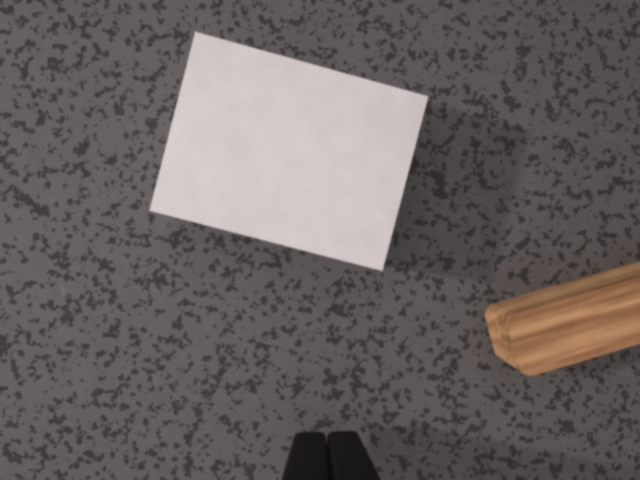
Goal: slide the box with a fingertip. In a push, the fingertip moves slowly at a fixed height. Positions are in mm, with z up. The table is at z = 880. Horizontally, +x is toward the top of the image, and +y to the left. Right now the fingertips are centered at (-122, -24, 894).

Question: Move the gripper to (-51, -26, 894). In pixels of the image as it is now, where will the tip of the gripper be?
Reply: (333, 213)

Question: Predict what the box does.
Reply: It slides, and turns counterclockwise by about 20° (seen from above).

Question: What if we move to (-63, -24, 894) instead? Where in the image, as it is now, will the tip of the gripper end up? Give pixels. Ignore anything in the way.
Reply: (326, 253)
